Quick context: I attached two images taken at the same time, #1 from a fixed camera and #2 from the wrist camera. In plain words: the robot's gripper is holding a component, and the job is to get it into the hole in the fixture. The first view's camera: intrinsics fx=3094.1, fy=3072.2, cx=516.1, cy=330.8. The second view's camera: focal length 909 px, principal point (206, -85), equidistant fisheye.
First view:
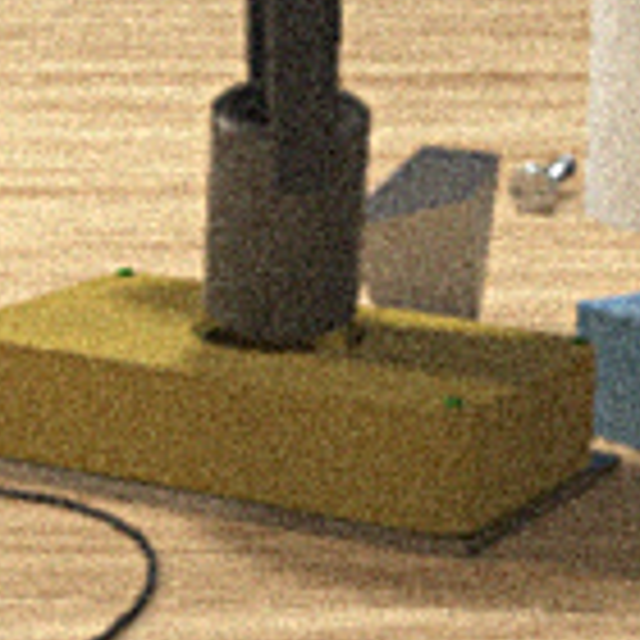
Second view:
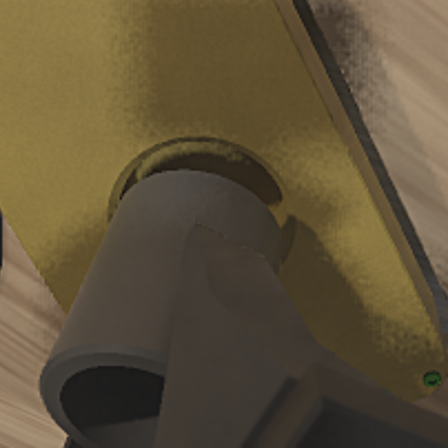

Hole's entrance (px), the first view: (280, 332)
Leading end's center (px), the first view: (280, 302)
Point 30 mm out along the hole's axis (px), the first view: (283, 200)
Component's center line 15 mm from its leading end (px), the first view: (284, 242)
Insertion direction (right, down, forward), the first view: [-0.04, 0.97, 0.24]
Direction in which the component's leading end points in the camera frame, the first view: [-0.08, 0.88, 0.46]
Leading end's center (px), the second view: (197, 237)
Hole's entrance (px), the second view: (201, 222)
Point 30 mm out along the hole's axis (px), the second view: (184, 297)
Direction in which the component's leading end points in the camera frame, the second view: [0.20, -0.36, 0.91]
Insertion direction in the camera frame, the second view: [0.09, -0.15, 0.98]
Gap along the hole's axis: 6.8 mm
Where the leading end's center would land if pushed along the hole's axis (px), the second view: (201, 222)
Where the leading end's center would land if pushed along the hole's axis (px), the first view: (280, 332)
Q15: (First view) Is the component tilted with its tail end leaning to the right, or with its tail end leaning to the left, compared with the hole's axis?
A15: Right
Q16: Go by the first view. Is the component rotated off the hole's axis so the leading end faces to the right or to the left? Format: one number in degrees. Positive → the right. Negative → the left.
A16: -2
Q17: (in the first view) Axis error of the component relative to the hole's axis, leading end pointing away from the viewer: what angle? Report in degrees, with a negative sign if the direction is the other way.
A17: 14
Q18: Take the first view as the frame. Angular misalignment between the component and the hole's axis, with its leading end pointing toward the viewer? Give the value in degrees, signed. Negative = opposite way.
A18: -14
